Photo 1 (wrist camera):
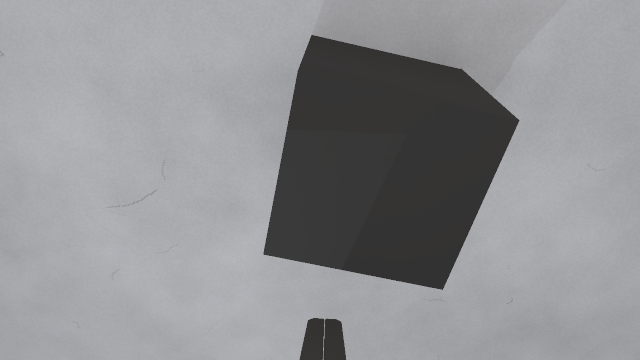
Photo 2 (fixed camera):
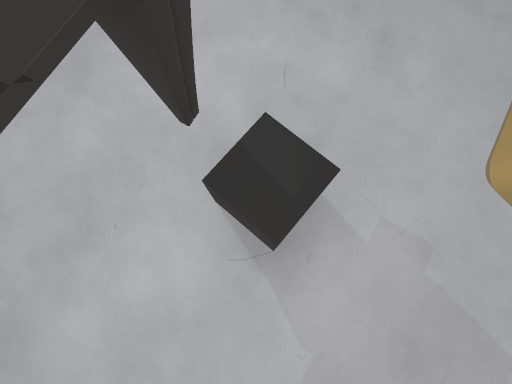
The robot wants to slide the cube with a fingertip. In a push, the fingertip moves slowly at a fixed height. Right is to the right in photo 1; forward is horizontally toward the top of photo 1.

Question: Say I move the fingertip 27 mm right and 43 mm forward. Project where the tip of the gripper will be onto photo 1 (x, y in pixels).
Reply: (416, 220)

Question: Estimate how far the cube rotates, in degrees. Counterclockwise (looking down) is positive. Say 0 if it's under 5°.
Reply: 21
